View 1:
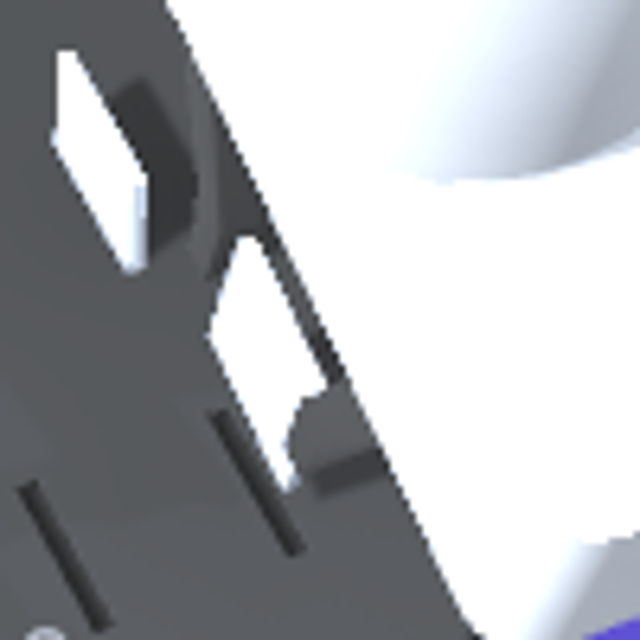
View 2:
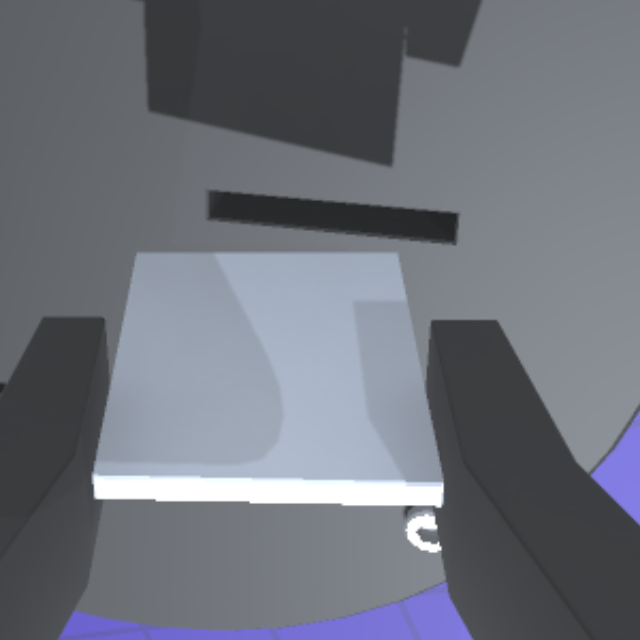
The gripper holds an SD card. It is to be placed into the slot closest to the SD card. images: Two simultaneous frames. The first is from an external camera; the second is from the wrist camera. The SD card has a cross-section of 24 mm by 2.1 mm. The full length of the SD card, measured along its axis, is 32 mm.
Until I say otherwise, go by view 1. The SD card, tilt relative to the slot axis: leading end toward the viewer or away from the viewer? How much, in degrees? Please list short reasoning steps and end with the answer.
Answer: Leading end at (253, 410)
30 mm back along its center line: (283, 324)
If it were straight, that would be at (265, 279)
The difference has a component of 39.9 px toward the viewer
At about 6.51 px/mm, that's 39.9 / 6.51 = 6.1 mm
Its tail end leans asin(6.1 / 30) = 12° that way, so its leading end points away from the viewer
=> 12 deg away

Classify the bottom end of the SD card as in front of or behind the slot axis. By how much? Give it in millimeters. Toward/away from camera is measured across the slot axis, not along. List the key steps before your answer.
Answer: View 1: leading end at (253, 410), slot at (258, 480)
View 2: leading end at (265, 261), slot at (327, 216)
Let g be the gap along the axis, d the offset away from view 1's camera, and s the offset to the right in view 1
s ≈ -1.5 mm
In view 1 it looks 9.2 mm out along the axis: 0.54 g + 0.84 d = 9.2
In view 2 it looks -3.7 mm across the axis (right is positive): -0.98 d + 0.21 s = -3.7
Solving: g = 11.7 mm, d = 3.5 mm
=> 3.5 mm behind
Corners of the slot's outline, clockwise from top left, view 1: (207, 413), (227, 406), (309, 549), (288, 557)
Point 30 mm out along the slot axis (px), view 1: (270, 354)
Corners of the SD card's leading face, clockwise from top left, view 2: (136, 251), (397, 251), (396, 271), (138, 270)
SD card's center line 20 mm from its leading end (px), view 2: (265, 389)
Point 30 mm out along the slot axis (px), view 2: (259, 380)
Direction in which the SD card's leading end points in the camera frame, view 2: [0.09, -0.48, 0.87]
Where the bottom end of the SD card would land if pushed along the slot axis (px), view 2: (291, 208)
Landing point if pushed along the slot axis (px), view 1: (248, 458)

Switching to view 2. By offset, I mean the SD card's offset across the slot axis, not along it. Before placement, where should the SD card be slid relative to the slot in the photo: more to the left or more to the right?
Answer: It should be slid more to the right.

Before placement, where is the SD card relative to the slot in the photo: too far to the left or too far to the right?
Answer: It's too far to the left.
